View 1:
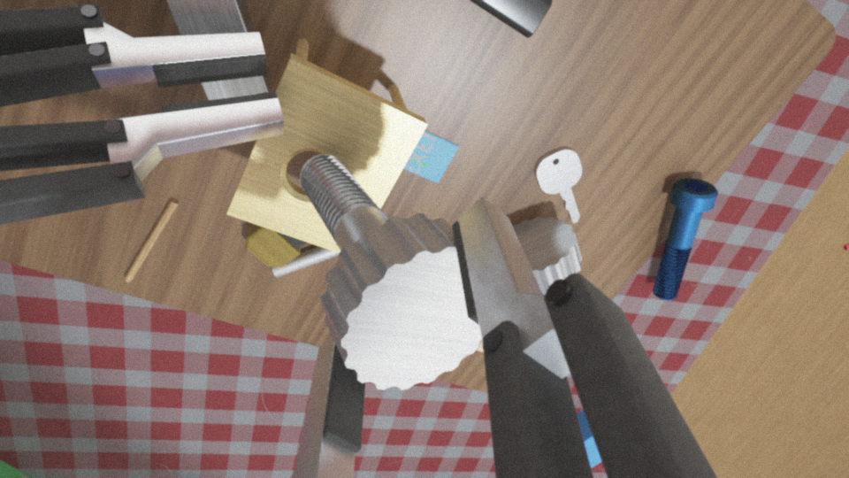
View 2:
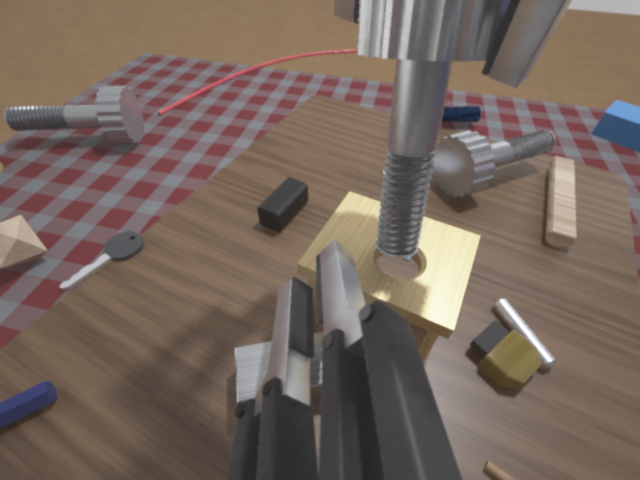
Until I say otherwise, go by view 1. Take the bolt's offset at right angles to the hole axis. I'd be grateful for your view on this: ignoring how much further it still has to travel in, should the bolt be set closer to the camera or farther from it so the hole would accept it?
farther
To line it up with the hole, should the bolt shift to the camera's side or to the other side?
the other side
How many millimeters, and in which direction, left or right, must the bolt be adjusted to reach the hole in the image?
4 mm, left
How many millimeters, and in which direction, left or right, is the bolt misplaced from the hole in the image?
4 mm, right
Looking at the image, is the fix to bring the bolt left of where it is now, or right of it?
The fix is to bring it left.
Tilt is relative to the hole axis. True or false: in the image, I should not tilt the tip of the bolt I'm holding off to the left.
True
